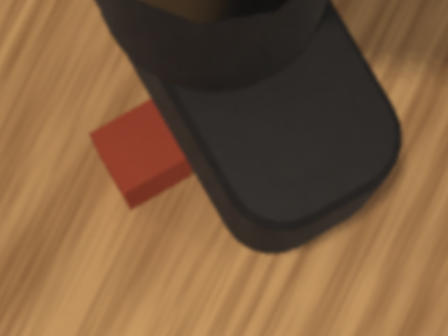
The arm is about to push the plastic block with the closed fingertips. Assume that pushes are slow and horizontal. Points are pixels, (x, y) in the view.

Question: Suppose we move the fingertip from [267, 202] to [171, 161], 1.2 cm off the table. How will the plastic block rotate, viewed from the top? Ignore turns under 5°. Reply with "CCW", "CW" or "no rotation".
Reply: CCW
